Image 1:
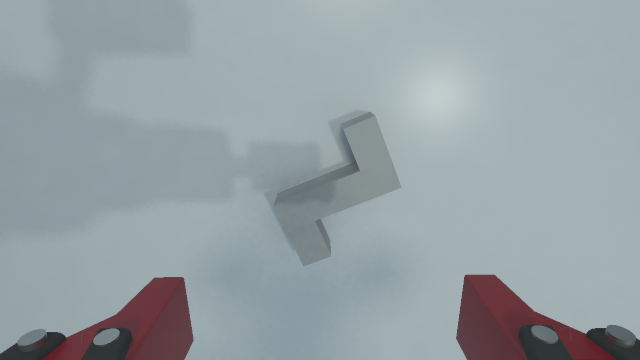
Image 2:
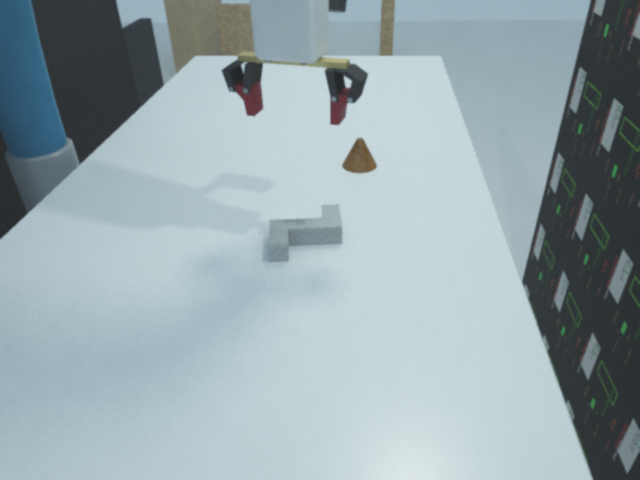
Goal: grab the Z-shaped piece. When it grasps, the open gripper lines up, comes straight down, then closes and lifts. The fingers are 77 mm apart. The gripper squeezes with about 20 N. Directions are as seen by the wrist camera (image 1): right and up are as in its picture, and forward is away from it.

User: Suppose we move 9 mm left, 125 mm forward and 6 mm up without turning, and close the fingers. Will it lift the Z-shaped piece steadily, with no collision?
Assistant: Yes
